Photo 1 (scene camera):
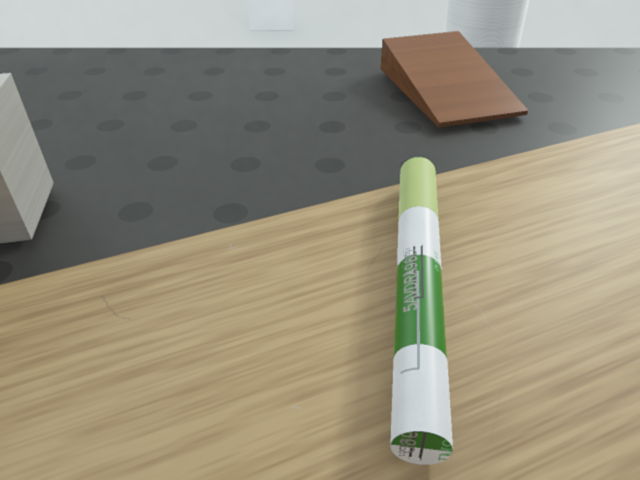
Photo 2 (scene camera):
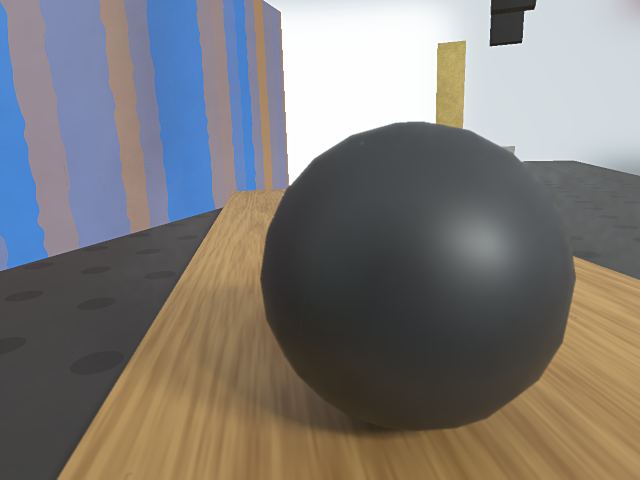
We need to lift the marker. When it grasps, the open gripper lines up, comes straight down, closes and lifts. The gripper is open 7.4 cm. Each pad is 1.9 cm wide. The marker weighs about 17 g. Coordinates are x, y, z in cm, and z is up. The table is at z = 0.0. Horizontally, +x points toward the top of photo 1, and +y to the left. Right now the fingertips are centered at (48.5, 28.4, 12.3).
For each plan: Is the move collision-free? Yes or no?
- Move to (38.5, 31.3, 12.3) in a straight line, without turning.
Yes
